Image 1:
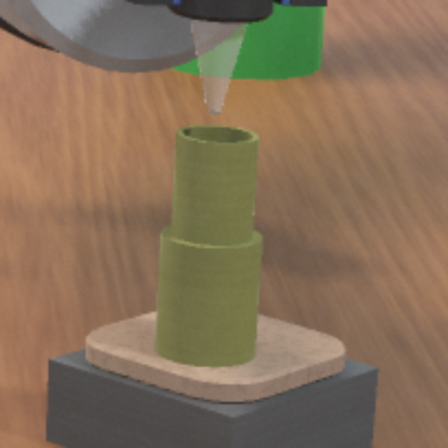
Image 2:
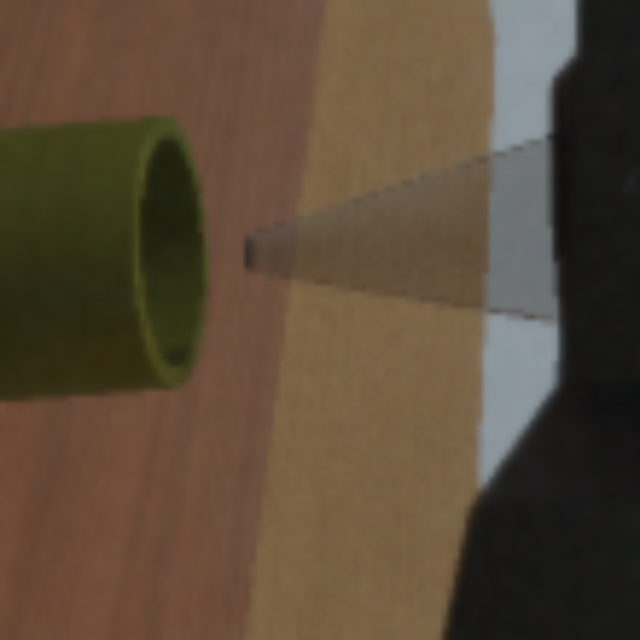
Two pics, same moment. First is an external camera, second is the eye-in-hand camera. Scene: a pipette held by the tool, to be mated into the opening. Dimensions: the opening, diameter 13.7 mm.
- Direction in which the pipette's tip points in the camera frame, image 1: [-0.08, 0.92, 0.38]
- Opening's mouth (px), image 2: x=173, y=250
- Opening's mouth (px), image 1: x=217, y=134
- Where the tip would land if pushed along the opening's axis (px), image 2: x=177, y=258
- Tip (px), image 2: x=248, y=253
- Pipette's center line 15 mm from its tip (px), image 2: x=497, y=233
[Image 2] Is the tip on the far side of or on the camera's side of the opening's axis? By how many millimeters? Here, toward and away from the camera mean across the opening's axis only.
Far side, 0.9 mm
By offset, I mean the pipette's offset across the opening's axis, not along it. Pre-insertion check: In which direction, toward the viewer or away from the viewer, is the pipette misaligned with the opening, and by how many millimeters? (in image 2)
Away from the viewer, 0.9 mm
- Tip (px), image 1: x=213, y=112
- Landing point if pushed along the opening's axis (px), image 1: x=212, y=134
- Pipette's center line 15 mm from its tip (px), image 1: x=218, y=34
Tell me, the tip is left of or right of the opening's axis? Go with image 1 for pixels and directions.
Left
